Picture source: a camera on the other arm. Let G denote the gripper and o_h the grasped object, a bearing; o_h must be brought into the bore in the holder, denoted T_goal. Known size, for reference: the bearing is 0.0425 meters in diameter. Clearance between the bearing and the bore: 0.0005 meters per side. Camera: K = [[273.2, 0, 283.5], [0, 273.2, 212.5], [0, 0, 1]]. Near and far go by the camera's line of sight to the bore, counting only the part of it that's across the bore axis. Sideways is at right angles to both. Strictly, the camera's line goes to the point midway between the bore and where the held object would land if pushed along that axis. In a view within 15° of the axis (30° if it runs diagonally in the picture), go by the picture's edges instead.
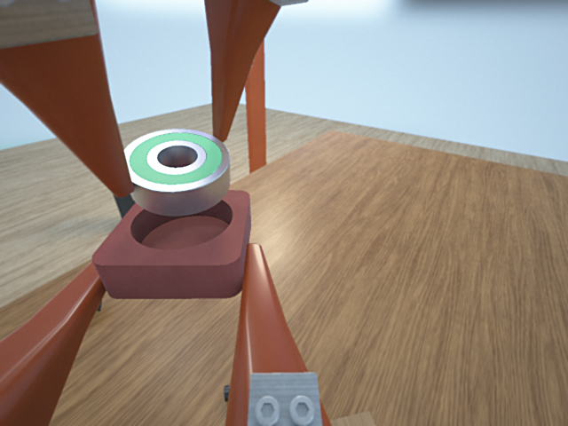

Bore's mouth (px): (183, 217)
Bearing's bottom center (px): (182, 181)
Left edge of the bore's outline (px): (130, 227)
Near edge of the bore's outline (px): (189, 247)
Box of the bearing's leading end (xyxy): [129, 153, 230, 216]
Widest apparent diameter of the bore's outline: 104 px
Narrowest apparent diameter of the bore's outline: 53 px
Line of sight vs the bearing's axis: 50°
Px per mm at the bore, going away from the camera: 1.2
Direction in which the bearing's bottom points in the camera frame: [-0.13, 0.68, 0.72]
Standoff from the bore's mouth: 14.0 mm
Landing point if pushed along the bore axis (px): (187, 207)
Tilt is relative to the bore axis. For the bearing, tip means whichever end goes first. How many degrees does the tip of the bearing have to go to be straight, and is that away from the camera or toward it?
15°, toward the camera
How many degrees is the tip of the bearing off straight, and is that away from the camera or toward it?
15°, away from the camera
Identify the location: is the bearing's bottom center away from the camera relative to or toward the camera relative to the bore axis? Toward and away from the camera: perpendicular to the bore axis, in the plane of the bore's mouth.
Away
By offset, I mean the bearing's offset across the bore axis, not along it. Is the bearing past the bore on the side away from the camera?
Yes
